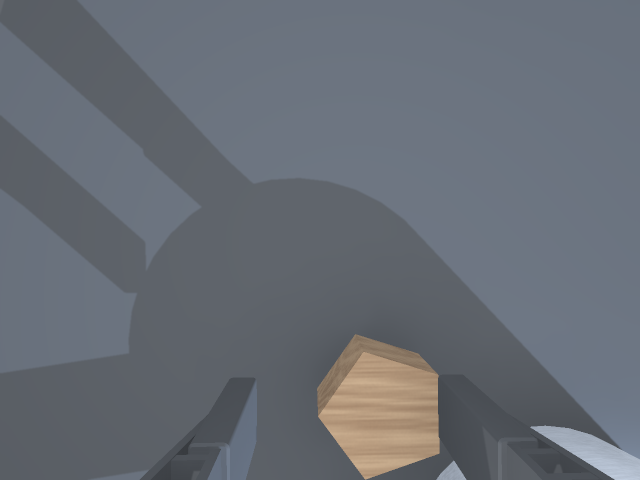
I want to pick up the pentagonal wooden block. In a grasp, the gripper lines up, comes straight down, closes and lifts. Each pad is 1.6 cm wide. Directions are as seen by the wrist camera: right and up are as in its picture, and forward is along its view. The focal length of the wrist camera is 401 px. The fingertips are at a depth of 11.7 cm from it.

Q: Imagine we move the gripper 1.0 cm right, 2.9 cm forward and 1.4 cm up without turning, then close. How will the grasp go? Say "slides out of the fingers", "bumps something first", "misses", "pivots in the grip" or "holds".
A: holds

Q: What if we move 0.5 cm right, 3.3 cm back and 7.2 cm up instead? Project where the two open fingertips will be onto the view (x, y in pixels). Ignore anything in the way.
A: (257, 132) and (508, 131)

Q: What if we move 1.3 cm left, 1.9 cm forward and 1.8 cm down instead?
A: (228, 438) and (384, 435)

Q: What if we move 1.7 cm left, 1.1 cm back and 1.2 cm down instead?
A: (187, 472) and (387, 468)

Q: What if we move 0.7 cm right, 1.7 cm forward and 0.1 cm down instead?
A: (284, 390) and (442, 388)

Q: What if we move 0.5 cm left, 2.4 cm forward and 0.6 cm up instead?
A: (254, 364) and (404, 362)
